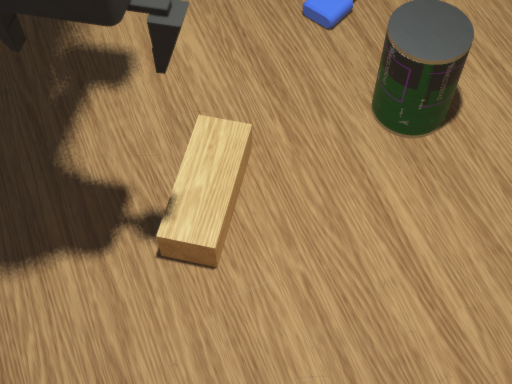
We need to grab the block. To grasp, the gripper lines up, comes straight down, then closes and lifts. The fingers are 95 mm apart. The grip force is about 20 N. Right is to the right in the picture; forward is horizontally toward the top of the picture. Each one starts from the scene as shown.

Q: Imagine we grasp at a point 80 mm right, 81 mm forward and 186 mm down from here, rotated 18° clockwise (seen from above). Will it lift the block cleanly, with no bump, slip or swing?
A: No

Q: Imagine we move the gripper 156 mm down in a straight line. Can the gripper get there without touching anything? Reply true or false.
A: true

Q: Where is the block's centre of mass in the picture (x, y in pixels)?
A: (207, 188)

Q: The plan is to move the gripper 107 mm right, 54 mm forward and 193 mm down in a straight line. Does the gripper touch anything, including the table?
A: Yes.

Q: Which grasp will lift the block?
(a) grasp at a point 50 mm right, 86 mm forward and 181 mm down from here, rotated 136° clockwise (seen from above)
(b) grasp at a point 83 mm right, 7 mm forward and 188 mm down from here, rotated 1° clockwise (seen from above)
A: (b)

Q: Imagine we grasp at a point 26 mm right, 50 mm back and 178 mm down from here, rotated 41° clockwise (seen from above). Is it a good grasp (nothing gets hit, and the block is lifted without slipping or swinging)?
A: No.

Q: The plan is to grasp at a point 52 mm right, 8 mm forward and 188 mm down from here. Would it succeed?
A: Yes.

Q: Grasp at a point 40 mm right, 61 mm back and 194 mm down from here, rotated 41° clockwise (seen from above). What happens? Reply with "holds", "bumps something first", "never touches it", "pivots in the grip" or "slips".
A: slips

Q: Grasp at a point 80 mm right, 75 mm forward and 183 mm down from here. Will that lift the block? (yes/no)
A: yes

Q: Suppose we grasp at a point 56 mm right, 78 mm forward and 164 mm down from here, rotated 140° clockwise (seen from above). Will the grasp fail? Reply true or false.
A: true

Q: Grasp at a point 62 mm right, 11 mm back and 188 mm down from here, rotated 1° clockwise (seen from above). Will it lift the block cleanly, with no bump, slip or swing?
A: Yes

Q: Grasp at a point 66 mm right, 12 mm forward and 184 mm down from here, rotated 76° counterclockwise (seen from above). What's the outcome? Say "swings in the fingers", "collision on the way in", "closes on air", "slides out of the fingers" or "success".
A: collision on the way in

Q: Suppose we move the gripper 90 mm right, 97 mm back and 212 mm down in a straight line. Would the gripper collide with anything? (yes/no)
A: yes

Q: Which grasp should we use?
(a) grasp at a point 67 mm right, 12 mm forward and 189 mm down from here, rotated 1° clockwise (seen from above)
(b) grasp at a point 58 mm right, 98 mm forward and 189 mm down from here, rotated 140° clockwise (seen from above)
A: (a)
